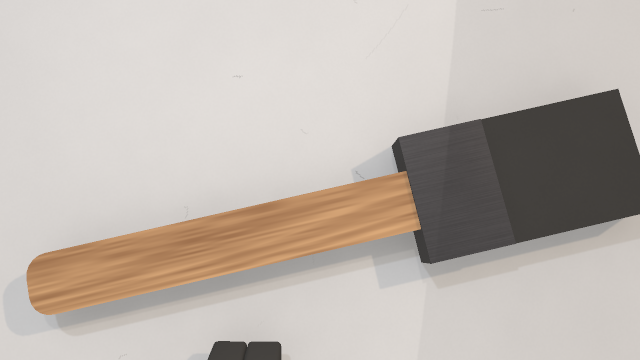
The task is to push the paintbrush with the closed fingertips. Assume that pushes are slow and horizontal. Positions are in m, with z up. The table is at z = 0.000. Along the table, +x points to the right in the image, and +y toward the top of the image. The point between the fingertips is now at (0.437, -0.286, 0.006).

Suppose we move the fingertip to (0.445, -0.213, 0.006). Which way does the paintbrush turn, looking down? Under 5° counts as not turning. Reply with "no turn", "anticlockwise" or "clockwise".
clockwise

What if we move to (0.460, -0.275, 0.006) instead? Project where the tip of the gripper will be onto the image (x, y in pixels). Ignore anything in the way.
(325, 320)
